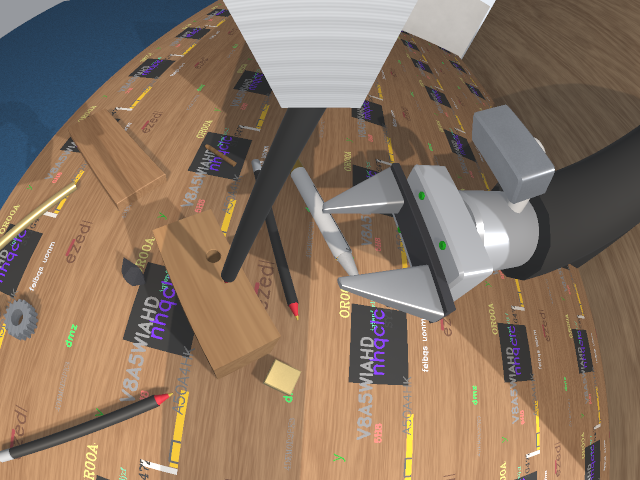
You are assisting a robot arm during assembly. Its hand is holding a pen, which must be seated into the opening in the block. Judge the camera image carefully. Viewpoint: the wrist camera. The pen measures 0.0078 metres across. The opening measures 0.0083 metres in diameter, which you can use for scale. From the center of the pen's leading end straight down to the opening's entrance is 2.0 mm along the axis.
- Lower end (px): [225, 282]
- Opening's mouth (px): [213, 255]
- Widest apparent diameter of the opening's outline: 14 px
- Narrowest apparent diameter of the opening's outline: 13 px
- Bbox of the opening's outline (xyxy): [206, 249, 220, 262]
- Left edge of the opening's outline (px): [206, 256]
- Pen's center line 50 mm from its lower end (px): [243, 239]
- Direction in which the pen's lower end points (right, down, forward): [-0.40, 0.45, 0.80]
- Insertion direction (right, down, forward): [-0.25, 0.52, 0.82]
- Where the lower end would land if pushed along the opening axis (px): [225, 284]

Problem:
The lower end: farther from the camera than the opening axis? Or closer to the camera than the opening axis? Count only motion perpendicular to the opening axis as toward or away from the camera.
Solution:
Closer

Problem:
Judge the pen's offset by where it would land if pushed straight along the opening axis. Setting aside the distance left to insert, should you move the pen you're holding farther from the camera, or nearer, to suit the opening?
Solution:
Farther

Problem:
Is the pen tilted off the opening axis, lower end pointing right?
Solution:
No

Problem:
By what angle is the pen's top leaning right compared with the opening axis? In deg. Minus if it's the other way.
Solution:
8

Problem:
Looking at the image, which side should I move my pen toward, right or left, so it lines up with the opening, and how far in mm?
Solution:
Left, 5.9 mm

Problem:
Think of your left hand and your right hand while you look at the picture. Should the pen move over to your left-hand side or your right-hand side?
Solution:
It should move over to the left-hand side.

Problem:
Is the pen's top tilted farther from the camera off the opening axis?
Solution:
No
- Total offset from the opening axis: 18.7 mm
